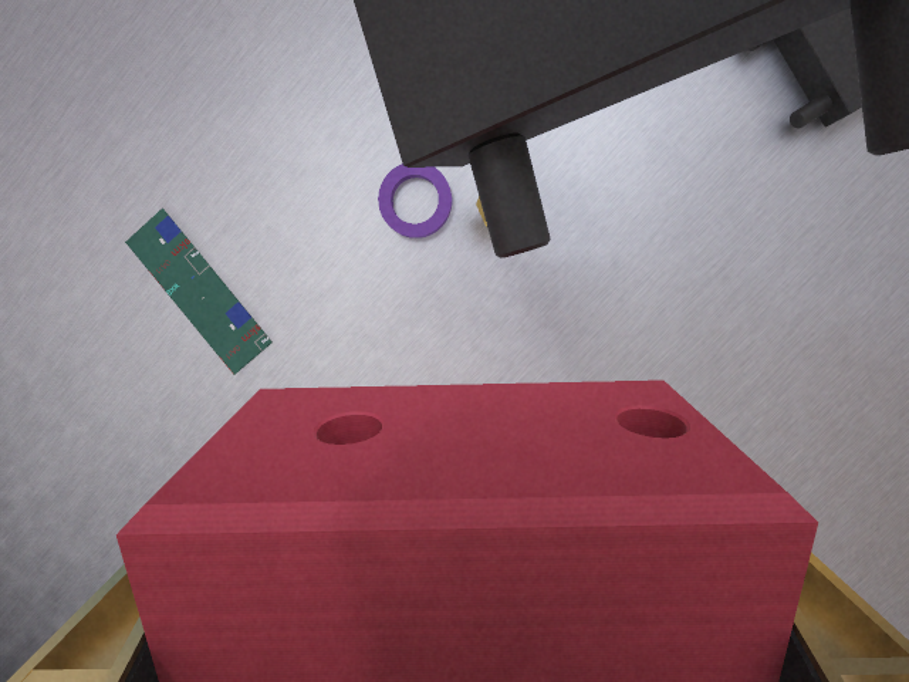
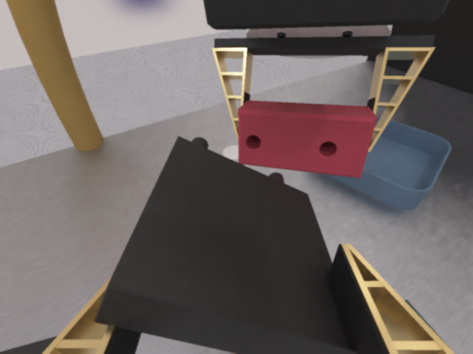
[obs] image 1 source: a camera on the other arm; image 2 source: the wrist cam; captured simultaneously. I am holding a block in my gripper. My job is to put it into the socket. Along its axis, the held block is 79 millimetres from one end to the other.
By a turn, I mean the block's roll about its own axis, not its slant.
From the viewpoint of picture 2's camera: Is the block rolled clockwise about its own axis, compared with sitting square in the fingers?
Yes

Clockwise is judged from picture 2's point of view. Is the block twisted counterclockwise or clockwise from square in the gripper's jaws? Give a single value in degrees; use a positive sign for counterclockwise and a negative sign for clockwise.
-29

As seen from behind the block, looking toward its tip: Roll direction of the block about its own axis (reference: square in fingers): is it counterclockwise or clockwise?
Clockwise

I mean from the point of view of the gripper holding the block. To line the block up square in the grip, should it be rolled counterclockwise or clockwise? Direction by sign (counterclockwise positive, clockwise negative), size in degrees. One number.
29

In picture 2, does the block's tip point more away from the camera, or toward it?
Away
